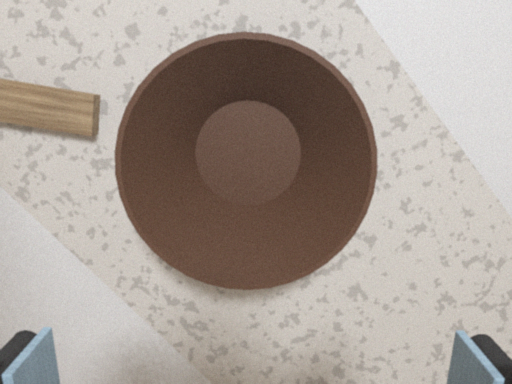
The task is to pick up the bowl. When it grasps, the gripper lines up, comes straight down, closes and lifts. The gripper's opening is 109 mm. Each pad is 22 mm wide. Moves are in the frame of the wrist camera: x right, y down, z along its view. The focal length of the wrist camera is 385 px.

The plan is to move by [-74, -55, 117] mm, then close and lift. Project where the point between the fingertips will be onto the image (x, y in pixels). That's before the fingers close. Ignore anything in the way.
[127, 179]

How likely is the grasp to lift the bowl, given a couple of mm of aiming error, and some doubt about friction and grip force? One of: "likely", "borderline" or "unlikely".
unlikely
